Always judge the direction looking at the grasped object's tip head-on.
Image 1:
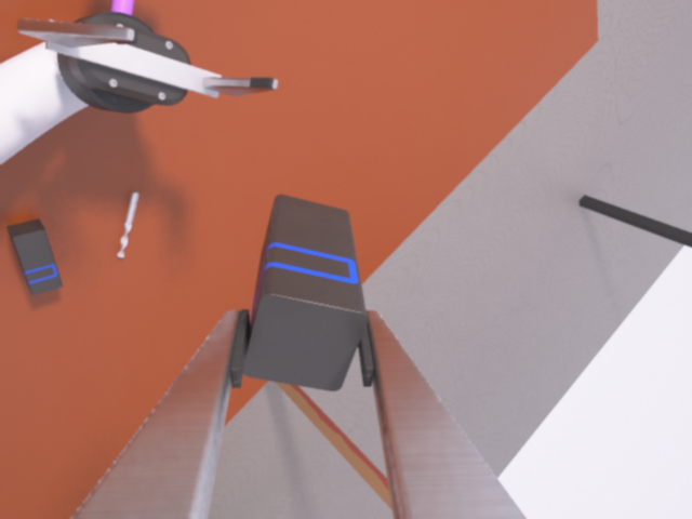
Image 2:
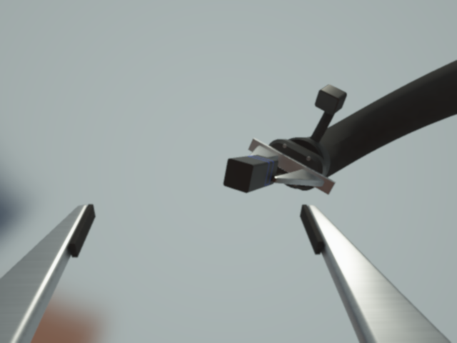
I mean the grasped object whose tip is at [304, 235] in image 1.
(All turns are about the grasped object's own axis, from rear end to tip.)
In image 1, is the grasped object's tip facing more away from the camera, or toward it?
Away
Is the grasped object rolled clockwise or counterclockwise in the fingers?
Counterclockwise
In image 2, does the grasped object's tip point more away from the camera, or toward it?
Toward
